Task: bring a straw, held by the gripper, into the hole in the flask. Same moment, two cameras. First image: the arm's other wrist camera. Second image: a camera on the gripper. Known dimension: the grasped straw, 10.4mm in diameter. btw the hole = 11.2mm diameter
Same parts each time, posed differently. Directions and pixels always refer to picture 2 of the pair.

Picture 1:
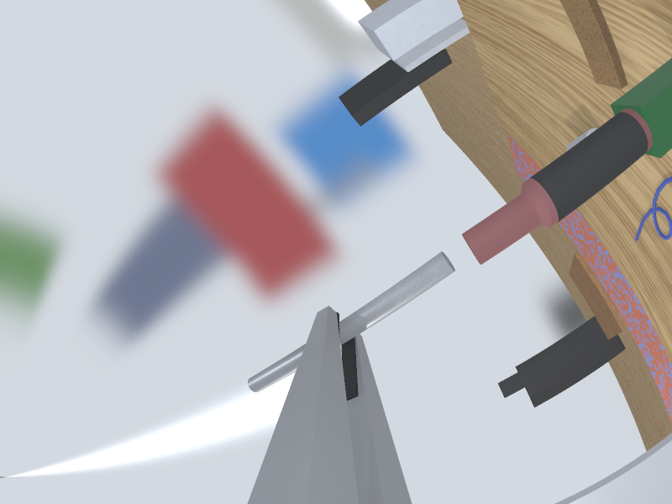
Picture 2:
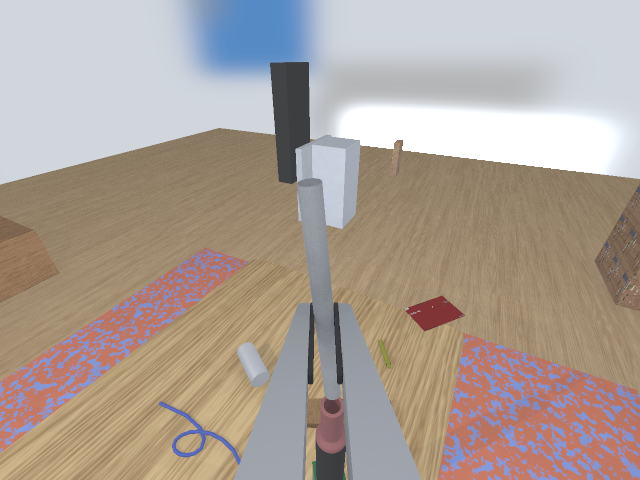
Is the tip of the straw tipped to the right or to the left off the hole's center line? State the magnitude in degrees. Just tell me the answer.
right, 5°
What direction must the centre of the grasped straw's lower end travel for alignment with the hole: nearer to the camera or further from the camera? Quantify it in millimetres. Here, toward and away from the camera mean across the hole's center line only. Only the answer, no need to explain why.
nearer, 1.9 mm
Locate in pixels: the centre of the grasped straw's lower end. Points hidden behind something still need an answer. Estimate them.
(332, 392)
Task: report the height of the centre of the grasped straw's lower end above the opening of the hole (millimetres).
11.0 mm

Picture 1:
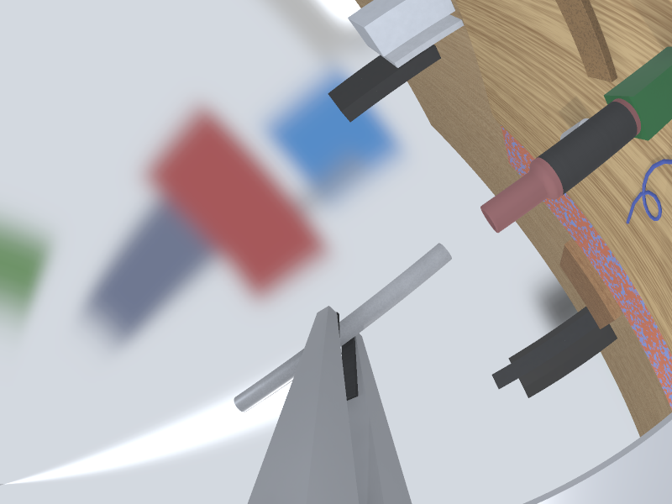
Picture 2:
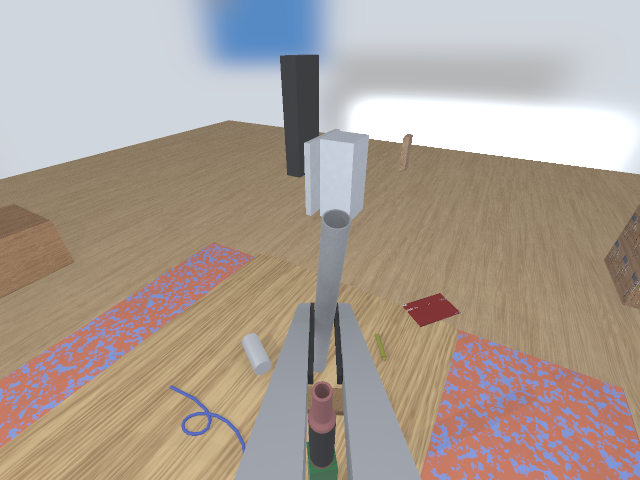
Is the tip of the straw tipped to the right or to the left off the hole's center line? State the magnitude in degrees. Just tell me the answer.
left, 3°
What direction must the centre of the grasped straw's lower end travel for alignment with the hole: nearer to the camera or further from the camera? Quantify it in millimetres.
nearer, 2.9 mm
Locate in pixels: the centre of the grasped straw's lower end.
(318, 364)
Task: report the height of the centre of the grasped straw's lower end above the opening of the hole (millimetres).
26.6 mm

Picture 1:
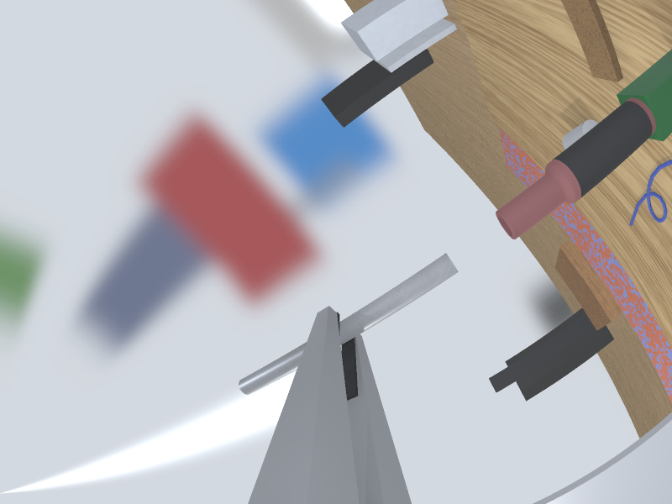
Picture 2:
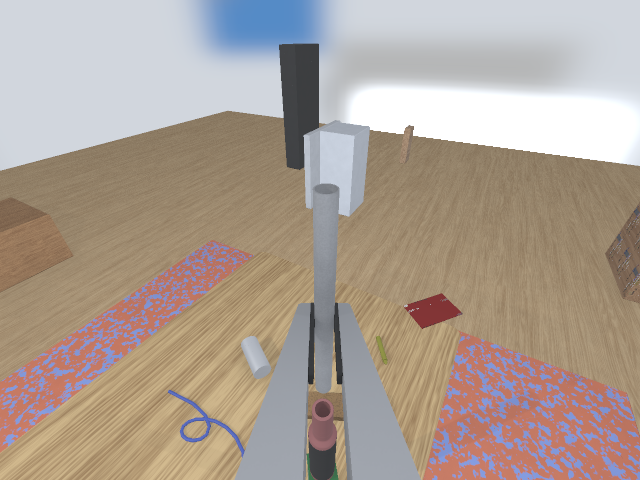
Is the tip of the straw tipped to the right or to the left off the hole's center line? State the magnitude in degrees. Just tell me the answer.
0°
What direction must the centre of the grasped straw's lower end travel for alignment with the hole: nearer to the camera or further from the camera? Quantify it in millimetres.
nearer, 0.2 mm
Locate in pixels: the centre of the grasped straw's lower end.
(323, 385)
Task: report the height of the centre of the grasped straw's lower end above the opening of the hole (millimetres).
29.8 mm

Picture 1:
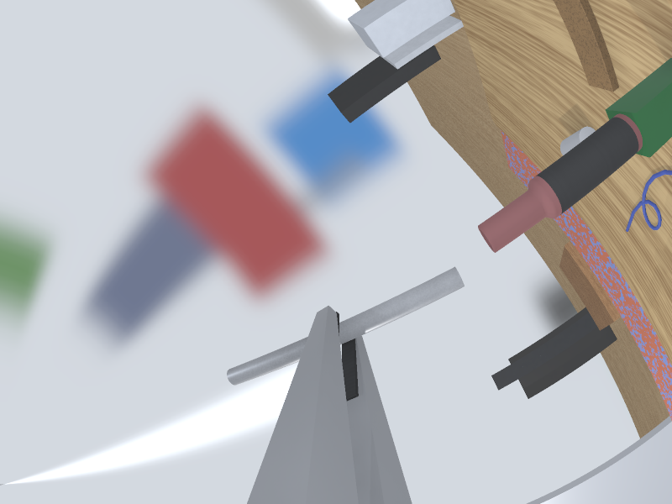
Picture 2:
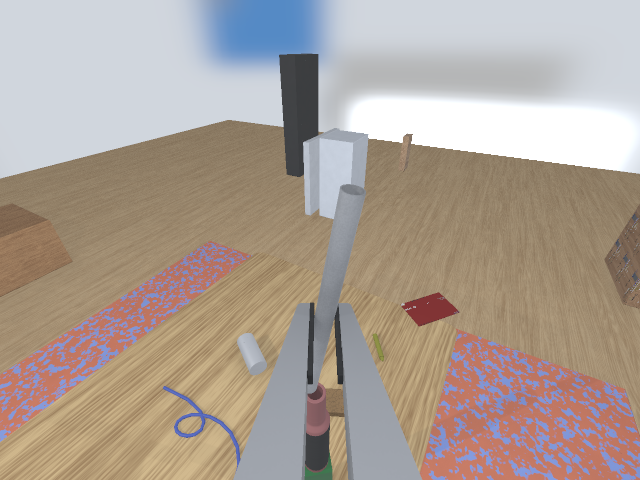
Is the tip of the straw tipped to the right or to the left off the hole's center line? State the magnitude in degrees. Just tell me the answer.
left, 8°
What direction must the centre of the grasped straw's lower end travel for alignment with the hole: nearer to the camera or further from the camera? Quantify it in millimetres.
further, 7.5 mm
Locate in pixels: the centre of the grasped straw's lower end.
(309, 385)
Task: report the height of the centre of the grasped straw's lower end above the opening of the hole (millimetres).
20.4 mm
